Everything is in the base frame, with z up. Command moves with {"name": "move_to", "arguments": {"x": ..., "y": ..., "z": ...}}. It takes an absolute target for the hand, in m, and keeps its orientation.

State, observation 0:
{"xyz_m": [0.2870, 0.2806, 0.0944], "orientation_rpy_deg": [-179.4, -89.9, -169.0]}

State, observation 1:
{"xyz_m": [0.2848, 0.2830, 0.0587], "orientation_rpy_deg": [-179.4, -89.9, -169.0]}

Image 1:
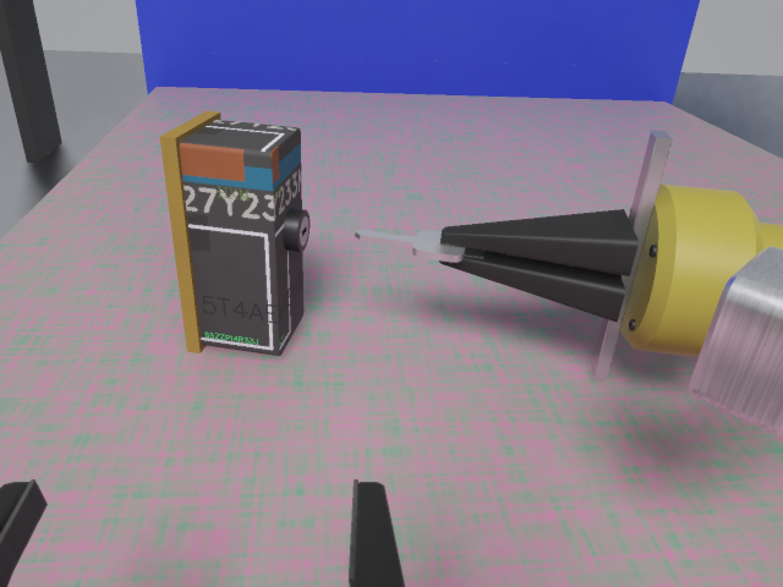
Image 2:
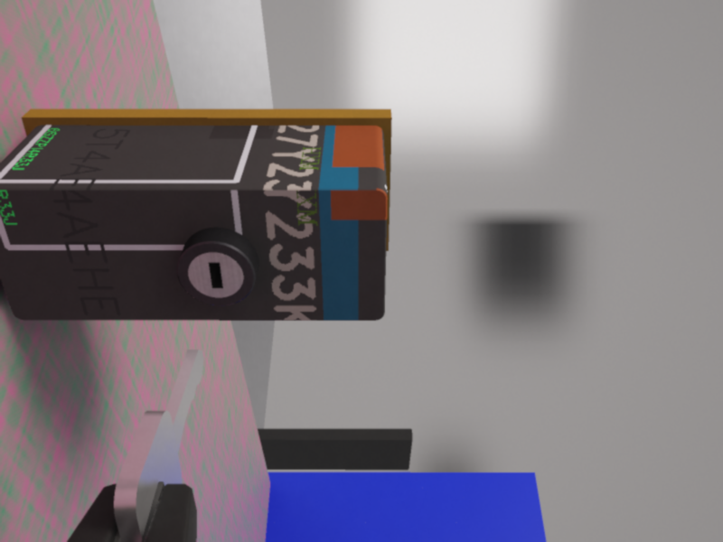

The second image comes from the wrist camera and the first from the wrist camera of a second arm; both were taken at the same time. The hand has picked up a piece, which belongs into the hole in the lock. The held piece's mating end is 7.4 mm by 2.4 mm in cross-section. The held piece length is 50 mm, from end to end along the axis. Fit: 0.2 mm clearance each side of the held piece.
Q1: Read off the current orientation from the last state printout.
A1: [-179.4, -89.9, -169.0]
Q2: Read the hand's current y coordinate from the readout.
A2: 0.2830
